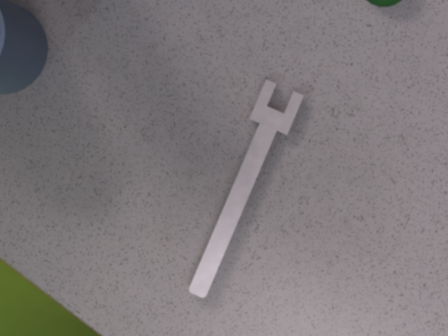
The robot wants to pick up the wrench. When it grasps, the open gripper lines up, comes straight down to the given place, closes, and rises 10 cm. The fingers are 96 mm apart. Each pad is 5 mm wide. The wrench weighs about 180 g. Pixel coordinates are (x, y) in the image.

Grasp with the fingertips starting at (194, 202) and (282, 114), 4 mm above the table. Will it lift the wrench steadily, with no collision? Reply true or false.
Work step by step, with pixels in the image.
Way in: a finger hits the wrench at (281, 112).
Answer: false
